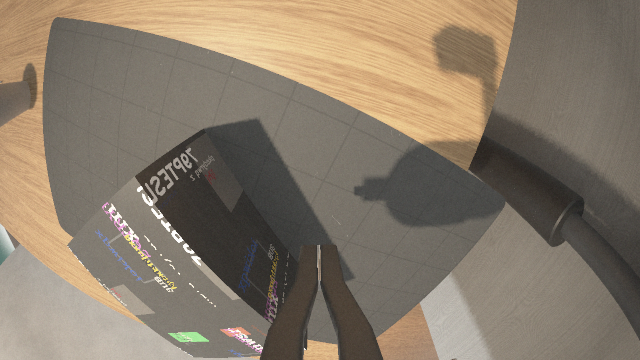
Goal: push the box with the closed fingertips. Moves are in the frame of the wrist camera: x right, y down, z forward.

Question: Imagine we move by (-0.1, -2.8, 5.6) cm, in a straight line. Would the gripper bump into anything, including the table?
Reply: No.
